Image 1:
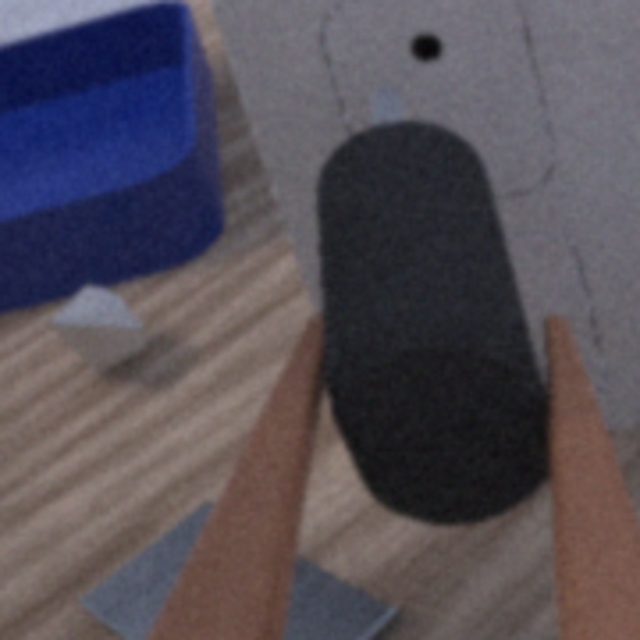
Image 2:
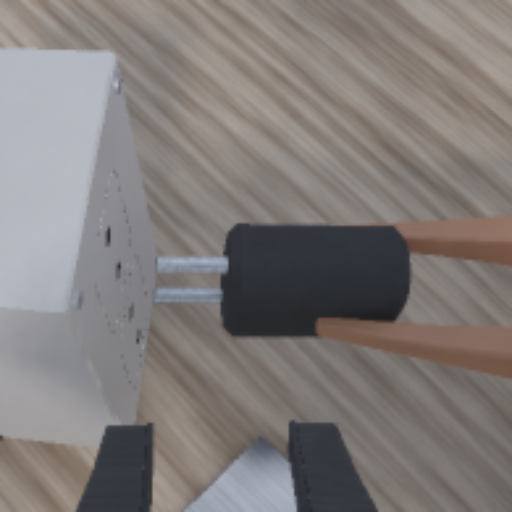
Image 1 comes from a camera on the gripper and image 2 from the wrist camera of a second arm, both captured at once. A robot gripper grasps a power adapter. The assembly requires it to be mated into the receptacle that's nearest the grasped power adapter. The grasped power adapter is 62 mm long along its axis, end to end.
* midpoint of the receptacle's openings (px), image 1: (440, 100)
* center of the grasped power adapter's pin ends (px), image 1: (401, 146)
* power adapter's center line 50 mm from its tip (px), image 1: (437, 371)
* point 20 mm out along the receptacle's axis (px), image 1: (434, 161)
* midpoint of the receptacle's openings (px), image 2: (113, 254)
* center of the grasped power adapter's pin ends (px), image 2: (154, 280)
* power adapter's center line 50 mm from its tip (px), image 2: (348, 282)
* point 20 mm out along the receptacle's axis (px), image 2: (191, 260)
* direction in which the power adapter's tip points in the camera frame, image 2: [-1.00, -0.01, -0.07]
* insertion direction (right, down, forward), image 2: [-0.99, -0.08, 0.09]
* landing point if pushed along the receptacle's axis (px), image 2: (110, 277)
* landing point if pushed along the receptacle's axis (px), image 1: (406, 113)
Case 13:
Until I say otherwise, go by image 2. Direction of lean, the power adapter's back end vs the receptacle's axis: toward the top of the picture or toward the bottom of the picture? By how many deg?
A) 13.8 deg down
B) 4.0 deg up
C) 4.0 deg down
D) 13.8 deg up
B
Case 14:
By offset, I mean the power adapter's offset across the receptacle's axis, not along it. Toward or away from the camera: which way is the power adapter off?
Toward the camera
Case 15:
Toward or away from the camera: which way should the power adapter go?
Away from the camera
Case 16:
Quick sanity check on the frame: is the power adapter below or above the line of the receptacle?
Below
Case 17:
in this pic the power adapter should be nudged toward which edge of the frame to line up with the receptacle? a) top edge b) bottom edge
a
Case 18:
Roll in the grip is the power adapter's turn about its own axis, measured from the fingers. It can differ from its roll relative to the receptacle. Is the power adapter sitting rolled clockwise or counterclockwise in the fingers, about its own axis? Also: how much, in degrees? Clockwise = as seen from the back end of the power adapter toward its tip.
counterclockwise, 12.4 deg
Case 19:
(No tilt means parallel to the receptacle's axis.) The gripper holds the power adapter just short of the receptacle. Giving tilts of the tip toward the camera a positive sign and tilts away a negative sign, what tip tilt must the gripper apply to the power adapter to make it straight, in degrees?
-9.2°
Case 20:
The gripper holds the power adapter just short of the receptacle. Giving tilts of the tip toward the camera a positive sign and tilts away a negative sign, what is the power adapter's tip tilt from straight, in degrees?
+9.2°
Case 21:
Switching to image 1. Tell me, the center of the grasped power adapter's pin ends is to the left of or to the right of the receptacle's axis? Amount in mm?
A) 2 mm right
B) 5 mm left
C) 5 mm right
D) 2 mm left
B
